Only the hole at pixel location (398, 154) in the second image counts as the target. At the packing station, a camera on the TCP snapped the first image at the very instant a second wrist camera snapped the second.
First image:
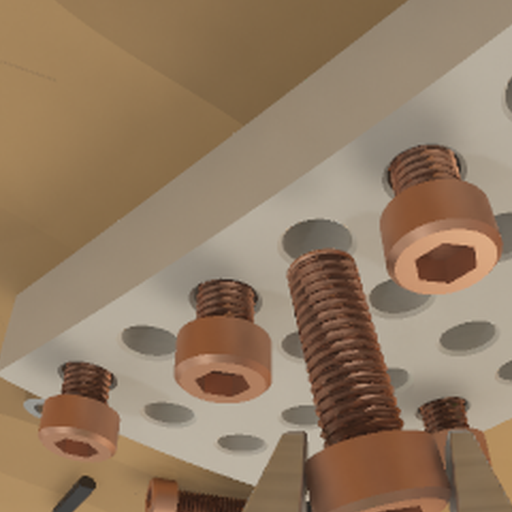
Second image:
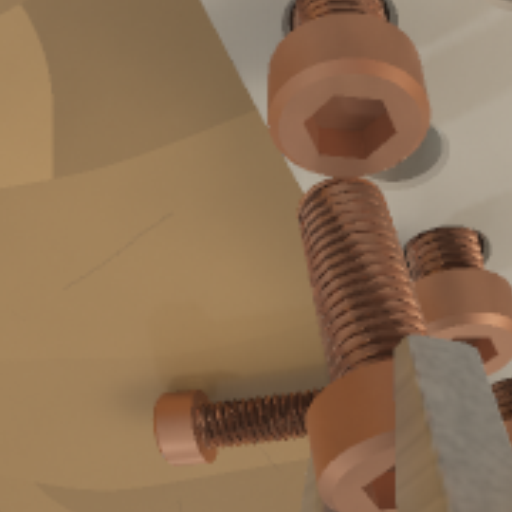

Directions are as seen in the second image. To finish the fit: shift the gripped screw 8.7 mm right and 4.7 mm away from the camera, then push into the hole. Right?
Not yet. Swing the gripped screw's back end 6° left and 5° away from the camera, pivoting on its tip. Then make that move, and guide it straight in.
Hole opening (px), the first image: (317, 245)
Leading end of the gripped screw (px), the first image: (321, 268)
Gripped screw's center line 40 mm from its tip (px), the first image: (379, 491)
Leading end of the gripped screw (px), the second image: (340, 207)
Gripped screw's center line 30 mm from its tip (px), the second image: (386, 380)
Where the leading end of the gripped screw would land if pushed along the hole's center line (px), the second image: (335, 138)
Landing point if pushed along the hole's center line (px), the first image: (316, 210)
